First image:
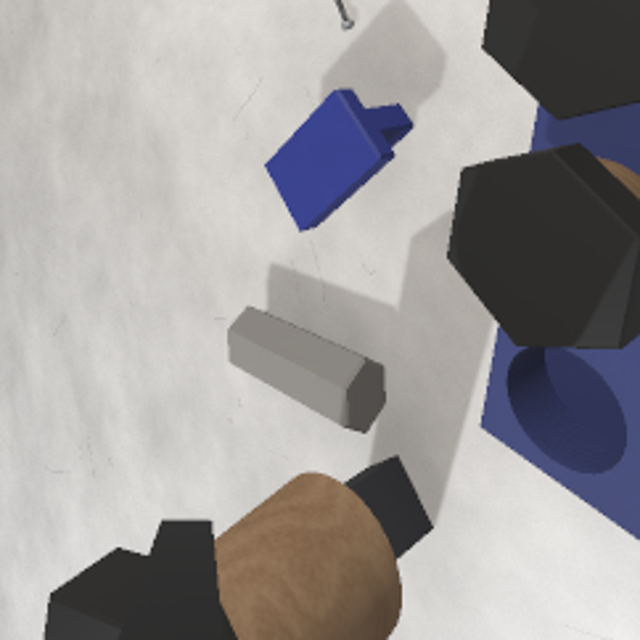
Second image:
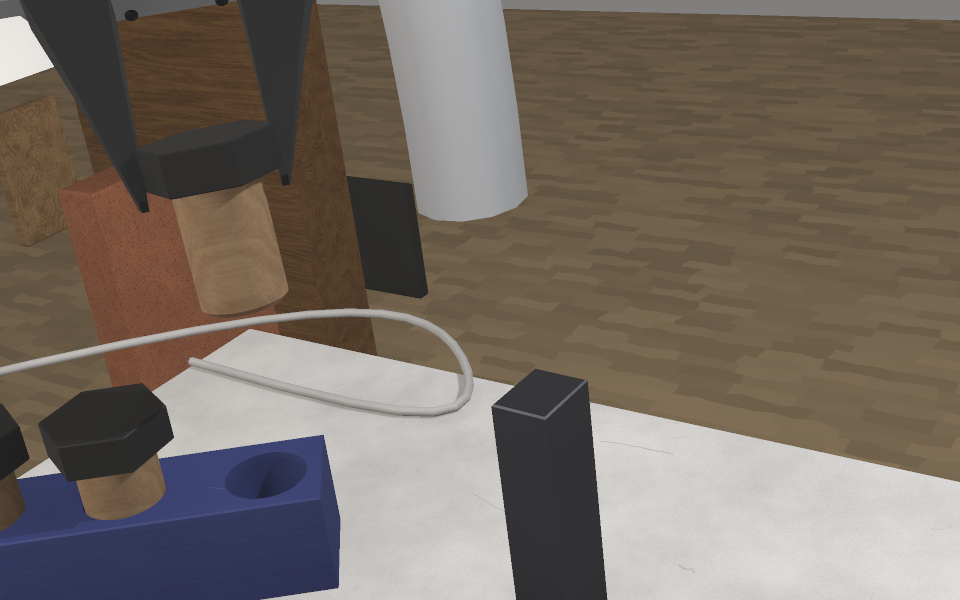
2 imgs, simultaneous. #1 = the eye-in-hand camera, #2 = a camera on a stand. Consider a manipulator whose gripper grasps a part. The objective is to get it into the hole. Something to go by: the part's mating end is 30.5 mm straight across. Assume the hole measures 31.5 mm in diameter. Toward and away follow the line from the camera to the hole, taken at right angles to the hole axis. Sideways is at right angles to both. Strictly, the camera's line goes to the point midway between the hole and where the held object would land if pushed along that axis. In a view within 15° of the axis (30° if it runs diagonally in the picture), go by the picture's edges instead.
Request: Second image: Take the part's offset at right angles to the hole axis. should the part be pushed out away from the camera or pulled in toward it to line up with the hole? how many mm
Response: pushed out away from the camera, 12 mm

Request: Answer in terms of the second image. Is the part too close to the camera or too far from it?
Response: Too close

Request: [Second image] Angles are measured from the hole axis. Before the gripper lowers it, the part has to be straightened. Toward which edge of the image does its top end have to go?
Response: Right

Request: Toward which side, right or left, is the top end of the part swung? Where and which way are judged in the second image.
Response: left

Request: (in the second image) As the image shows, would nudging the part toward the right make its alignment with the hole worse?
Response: Yes

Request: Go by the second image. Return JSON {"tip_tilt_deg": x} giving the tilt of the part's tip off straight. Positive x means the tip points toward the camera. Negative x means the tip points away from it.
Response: {"tip_tilt_deg": 7}

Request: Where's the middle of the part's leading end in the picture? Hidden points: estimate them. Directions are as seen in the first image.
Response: [341, 549]

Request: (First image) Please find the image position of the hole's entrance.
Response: [562, 407]

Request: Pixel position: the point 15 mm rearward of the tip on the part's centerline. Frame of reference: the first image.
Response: [297, 592]

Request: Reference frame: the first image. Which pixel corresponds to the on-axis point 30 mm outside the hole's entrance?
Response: [506, 454]

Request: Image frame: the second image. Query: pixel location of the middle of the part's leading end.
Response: [246, 303]

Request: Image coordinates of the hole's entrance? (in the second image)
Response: [266, 474]

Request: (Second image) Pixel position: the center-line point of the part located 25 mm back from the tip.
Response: [228, 235]

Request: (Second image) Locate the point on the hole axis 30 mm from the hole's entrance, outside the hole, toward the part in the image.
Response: [250, 406]

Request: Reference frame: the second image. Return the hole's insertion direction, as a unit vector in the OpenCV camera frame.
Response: [0.12, 0.90, 0.43]

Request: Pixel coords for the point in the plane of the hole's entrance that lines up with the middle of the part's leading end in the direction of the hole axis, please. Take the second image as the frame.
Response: [286, 486]

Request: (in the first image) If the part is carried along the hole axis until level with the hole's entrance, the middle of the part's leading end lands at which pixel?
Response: [520, 410]
